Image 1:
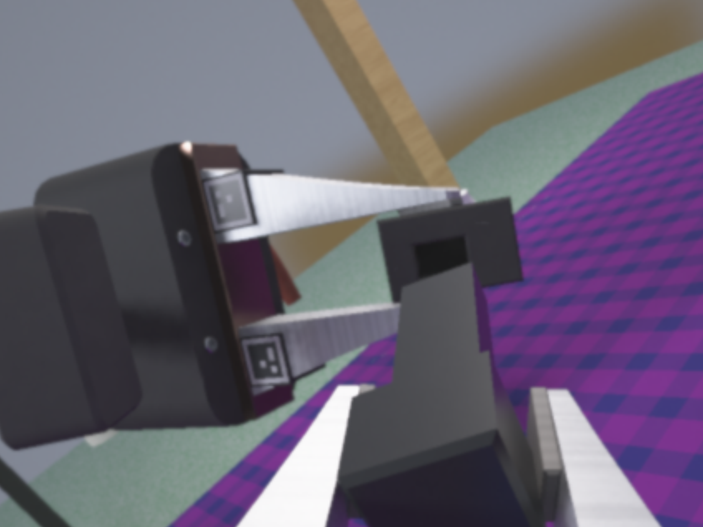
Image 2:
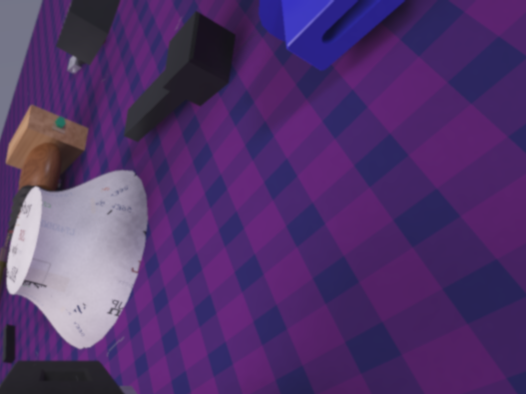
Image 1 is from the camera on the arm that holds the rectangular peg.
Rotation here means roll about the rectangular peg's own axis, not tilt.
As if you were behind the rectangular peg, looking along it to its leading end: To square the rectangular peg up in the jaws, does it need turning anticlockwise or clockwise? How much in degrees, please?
clockwise, 22°

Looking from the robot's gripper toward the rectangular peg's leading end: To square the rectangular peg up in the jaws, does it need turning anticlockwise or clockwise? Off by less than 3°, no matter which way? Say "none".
clockwise

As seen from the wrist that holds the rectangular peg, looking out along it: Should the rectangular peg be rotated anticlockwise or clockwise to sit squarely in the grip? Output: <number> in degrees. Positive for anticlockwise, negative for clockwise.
-22

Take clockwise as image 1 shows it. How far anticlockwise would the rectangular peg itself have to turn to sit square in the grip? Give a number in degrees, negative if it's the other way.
-22

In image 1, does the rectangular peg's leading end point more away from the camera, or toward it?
away
